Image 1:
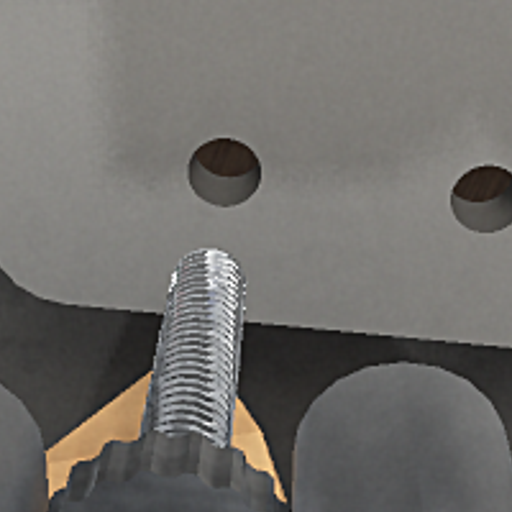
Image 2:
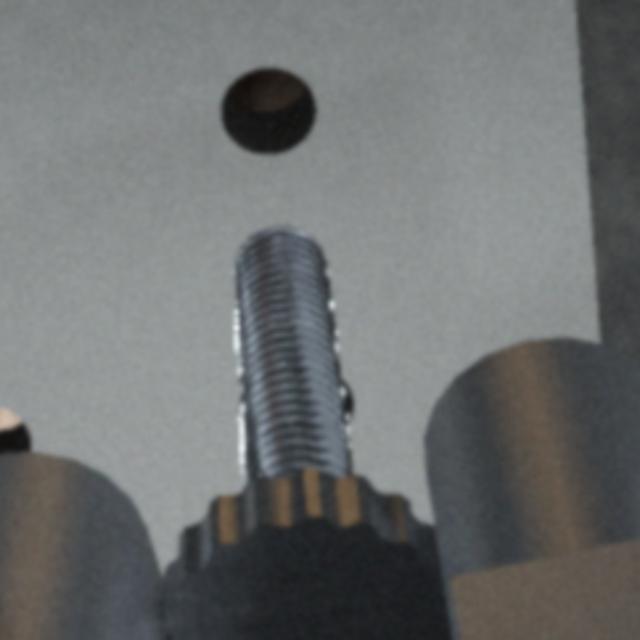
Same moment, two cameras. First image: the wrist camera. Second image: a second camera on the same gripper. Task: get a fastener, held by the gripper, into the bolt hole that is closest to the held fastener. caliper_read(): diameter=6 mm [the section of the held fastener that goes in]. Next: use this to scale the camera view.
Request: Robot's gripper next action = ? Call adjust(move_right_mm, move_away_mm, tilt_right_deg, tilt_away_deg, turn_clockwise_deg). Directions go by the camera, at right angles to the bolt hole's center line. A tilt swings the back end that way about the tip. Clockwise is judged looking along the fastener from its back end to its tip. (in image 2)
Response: adjust(0.0, 0.0, 0, 0, 0)
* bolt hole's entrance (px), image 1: (224, 172)
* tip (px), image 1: (209, 280)
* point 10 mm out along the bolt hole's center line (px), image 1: (218, 214)
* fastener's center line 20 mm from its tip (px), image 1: (189, 411)
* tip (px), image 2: (280, 265)
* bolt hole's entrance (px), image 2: (268, 111)
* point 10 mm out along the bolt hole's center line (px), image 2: (273, 173)
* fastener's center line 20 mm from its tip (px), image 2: (295, 437)
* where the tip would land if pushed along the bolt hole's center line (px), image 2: (268, 111)
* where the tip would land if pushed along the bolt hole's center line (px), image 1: (224, 173)
